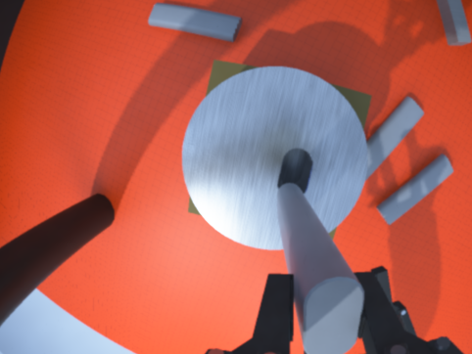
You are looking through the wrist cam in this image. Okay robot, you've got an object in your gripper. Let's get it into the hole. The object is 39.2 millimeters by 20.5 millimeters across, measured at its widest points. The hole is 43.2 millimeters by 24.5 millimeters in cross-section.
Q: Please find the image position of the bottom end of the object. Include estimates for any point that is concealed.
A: (289, 205)
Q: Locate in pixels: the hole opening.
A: (295, 174)
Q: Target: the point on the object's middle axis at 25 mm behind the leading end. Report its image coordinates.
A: (292, 215)
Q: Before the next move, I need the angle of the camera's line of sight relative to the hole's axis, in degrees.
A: 12
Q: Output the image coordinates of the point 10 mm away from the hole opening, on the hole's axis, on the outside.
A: (295, 177)
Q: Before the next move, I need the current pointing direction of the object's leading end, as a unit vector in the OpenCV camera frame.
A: [-0.13, -0.20, 0.97]
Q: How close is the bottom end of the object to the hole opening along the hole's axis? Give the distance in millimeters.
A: Hard to tell when looking along the axis: probably 0 to 20 mm. A side view would help.
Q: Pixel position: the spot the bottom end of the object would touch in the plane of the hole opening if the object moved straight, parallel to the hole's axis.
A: (289, 203)
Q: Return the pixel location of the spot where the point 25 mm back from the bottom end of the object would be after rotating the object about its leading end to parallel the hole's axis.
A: (290, 216)
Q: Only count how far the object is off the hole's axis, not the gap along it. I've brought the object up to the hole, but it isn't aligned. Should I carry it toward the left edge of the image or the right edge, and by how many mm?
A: The right edge, 9 mm
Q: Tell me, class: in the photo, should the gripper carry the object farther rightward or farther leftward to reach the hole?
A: It should carry it farther rightward.
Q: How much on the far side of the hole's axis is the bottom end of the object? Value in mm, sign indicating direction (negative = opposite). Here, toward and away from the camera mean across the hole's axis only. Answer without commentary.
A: 25
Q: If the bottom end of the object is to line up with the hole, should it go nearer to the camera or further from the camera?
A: Nearer
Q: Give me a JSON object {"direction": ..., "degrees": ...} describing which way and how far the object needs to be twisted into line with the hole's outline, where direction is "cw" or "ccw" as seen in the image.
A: {"direction": "cw", "degrees": 13}
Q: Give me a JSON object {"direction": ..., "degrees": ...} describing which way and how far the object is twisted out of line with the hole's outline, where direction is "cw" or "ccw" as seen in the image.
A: {"direction": "ccw", "degrees": 13}
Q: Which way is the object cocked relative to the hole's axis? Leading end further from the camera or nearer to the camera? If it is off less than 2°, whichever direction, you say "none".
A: none
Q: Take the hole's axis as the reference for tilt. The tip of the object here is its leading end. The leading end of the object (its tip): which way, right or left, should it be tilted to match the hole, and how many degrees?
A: Right, 4°
